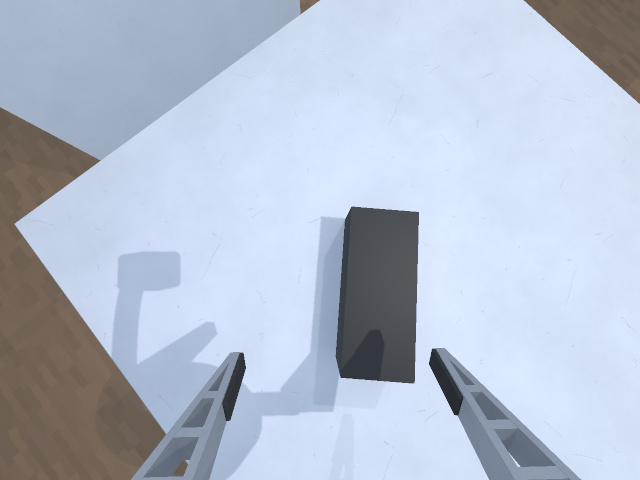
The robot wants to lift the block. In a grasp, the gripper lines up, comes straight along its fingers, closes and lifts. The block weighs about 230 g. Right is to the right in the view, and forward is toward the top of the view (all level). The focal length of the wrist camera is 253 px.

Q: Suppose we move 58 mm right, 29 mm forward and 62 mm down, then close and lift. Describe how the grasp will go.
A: A finger hits the block on the way in.

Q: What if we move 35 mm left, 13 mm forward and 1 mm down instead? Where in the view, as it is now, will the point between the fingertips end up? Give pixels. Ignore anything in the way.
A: (269, 331)

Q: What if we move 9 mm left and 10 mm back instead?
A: (320, 378)

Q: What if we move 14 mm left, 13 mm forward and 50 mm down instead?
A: (312, 316)

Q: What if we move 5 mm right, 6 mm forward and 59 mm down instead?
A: (338, 323)
